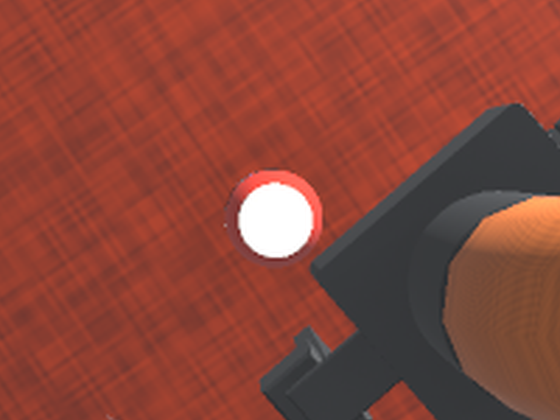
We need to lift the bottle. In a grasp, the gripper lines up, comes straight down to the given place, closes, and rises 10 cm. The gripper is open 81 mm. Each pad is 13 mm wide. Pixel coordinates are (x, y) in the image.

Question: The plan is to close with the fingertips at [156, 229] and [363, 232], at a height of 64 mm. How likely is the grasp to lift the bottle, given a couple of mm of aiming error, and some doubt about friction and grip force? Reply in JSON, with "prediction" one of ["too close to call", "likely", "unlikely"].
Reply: {"prediction": "likely"}
